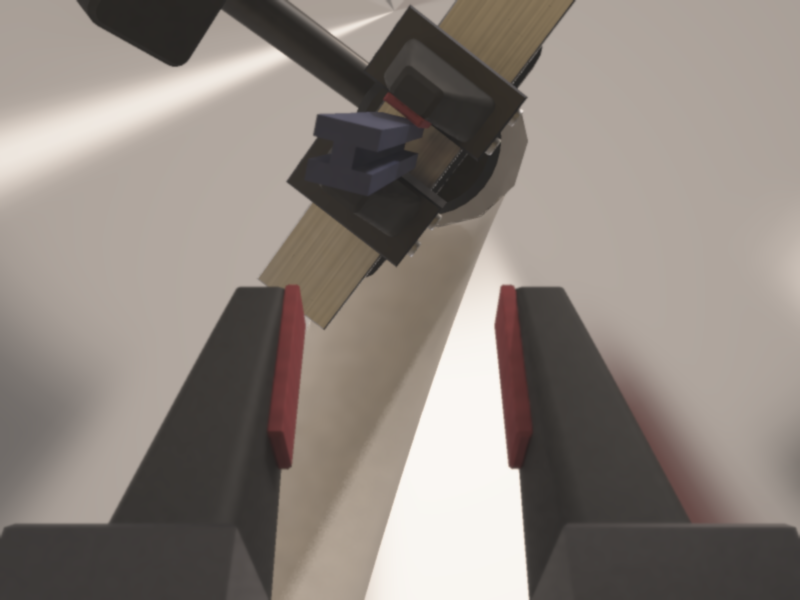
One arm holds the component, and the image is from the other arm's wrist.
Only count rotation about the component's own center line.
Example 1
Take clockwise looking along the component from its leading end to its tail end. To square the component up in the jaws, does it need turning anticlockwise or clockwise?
clockwise
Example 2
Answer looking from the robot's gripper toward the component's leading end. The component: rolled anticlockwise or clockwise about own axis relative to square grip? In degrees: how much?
24° clockwise
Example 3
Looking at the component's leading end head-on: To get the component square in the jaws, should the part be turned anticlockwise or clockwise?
clockwise
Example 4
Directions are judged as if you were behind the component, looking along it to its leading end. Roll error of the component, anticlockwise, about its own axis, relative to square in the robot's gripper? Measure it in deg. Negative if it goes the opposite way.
-24
